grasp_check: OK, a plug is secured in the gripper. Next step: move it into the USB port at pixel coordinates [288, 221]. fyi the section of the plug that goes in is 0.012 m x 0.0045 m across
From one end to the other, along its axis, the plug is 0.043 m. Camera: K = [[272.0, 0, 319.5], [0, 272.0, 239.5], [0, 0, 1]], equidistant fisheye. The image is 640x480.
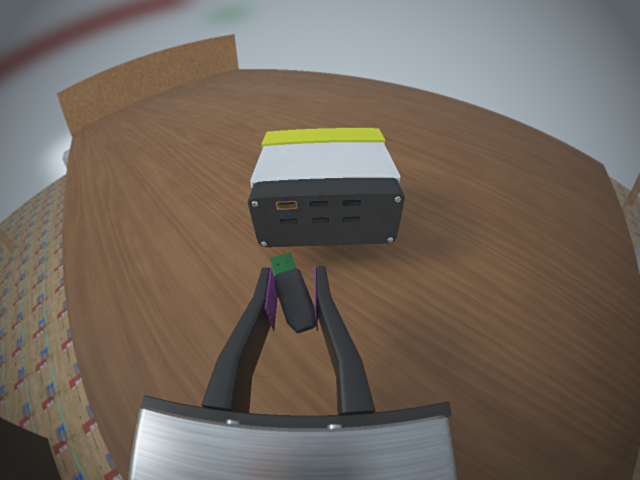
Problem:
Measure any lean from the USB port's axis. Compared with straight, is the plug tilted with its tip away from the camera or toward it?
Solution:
It's tilted with its tip toward the camera.

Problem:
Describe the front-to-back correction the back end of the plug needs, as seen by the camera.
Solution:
Leaning toward the camera

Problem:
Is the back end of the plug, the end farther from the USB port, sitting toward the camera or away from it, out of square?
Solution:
Away from it

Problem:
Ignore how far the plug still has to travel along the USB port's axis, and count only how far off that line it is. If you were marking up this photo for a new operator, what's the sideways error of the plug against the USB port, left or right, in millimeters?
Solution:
Left, 2.5 mm

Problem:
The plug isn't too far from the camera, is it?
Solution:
No, it isn't.

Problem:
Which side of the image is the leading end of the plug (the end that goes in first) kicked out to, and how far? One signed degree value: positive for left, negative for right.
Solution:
21°

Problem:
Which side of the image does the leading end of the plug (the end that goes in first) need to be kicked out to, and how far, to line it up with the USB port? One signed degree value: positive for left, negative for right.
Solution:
-21°

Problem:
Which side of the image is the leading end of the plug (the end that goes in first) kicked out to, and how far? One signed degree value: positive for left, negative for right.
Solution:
21°
